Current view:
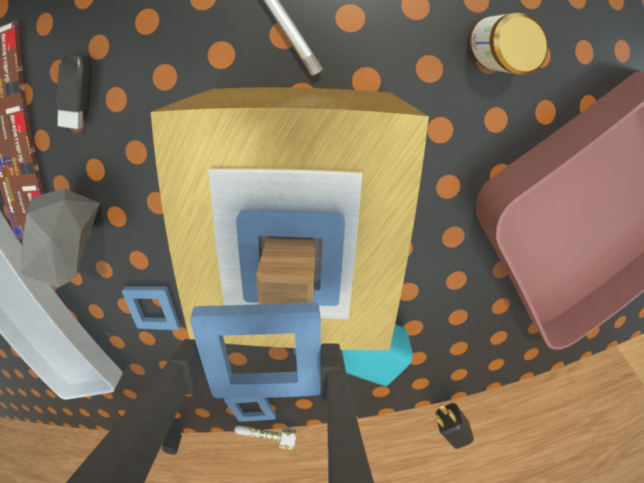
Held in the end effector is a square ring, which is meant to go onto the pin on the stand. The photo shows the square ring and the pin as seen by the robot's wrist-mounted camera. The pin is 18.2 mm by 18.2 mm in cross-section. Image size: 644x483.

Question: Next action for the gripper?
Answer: Swing the square ring's rear end 5° left and 2° to the far side, pivoting on its leading end. Roll it 2° clockwise, as seen from its rear end. Move the square ring 5.0 mm right and 15.4 mm to the near side. Then guide it straight on.
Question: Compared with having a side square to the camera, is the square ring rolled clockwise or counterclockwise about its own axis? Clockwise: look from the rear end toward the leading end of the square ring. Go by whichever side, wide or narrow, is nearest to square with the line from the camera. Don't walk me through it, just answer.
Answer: Counterclockwise
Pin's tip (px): [284, 301]
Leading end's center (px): [260, 349]
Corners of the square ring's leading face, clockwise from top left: [192, 305], [319, 301], [319, 384], [214, 387]
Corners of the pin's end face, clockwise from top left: [260, 282], [307, 284], [306, 319], [263, 317]
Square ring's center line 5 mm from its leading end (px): [260, 360]
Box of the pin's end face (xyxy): [260, 282, 307, 319]
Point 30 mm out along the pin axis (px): [274, 371]
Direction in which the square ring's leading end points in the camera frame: [-0.09, -0.47, 0.88]
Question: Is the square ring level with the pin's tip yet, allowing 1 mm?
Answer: No
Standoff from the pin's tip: 8.7 mm
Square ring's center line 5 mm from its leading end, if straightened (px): [258, 360]
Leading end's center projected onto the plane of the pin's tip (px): [264, 332]
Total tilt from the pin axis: 6°
